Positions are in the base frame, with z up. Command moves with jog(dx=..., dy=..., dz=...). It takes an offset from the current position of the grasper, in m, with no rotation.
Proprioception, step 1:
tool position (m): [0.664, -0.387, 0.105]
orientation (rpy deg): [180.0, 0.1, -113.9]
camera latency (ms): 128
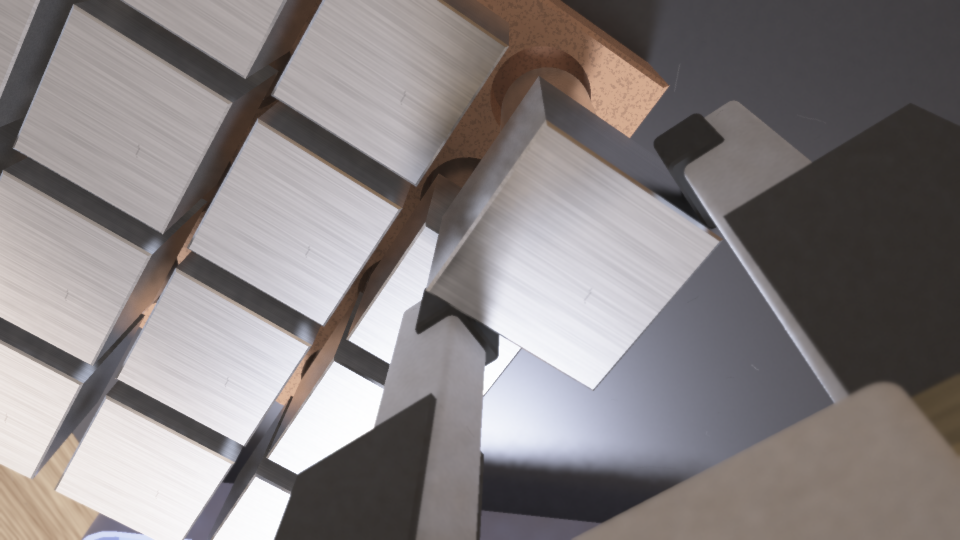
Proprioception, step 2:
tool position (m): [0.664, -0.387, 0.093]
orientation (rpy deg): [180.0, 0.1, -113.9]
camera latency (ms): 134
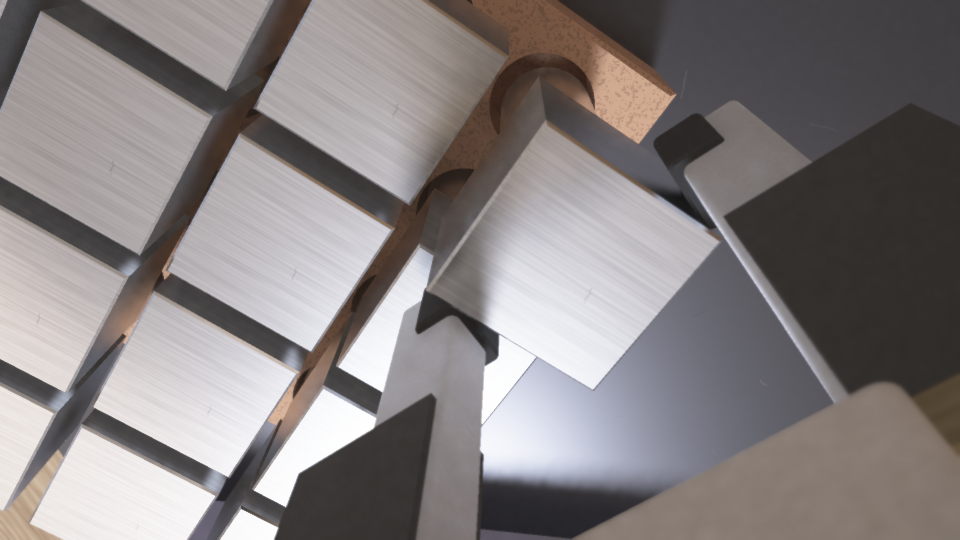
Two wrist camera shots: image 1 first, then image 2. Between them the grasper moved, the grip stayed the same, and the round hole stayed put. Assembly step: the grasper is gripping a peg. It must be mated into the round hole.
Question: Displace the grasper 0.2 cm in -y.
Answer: jog(dx=0.000, dy=-0.002, dz=0.000)
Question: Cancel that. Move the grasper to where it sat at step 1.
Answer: jog(dx=0.000, dy=0.000, dz=0.012)
